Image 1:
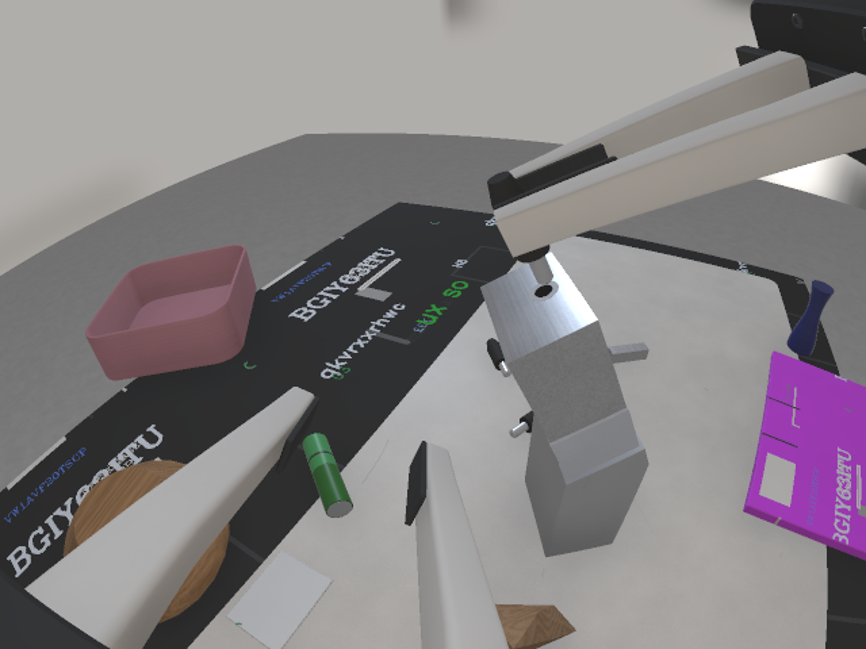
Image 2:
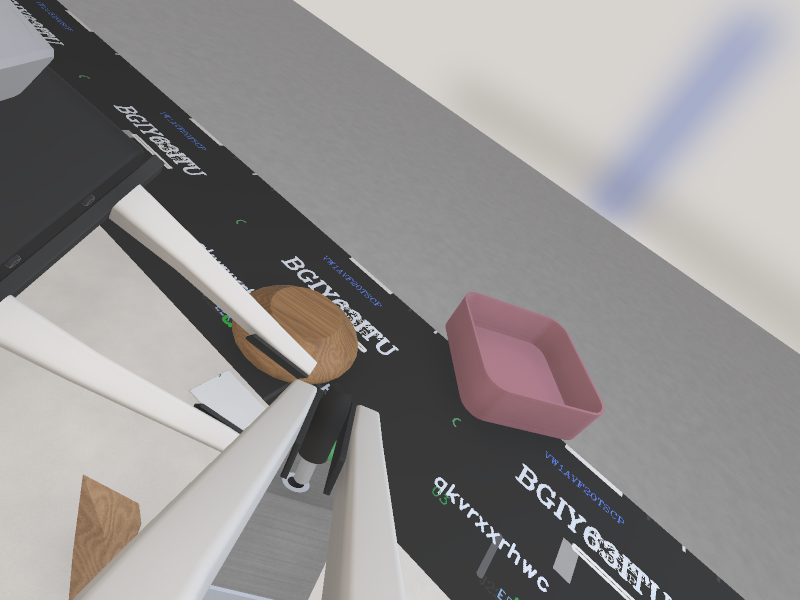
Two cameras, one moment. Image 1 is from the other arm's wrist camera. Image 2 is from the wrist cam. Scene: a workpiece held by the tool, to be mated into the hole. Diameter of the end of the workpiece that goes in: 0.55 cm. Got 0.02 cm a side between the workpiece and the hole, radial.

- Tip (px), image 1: (546, 280)
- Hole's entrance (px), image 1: (543, 291)
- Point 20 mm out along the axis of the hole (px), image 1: (519, 238)
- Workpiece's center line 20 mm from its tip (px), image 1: (522, 227)
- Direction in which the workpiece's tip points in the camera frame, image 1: [0.47, 0.72, 0.52]
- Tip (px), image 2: (300, 480)
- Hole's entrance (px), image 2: (295, 482)
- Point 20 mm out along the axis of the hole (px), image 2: (317, 433)
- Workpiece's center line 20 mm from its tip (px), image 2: (322, 431)
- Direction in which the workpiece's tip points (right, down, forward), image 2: [-0.41, 0.89, 0.18]
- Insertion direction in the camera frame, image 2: [-0.41, 0.90, 0.17]
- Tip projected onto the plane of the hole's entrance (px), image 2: (297, 486)
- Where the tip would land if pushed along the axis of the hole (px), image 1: (548, 286)
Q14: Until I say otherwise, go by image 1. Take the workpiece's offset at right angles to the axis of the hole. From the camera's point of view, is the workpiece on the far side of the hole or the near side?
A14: The far side
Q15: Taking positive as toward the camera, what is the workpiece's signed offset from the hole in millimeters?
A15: -1.0 mm
